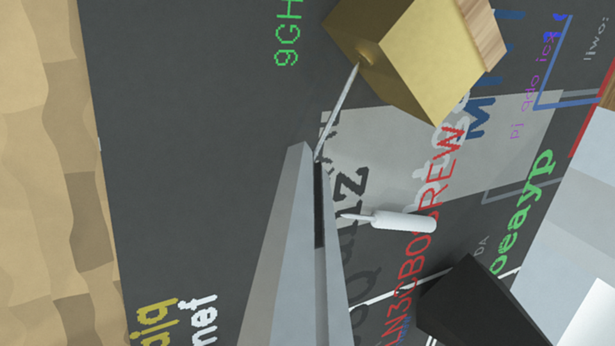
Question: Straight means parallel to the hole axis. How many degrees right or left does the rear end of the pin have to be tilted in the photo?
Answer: 15° left.
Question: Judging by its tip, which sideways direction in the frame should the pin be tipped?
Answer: Right
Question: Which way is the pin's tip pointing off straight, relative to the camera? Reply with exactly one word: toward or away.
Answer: toward
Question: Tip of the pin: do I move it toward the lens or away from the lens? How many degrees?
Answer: Away from the lens, 11°
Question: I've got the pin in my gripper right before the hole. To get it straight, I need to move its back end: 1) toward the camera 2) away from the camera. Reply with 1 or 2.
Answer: 1
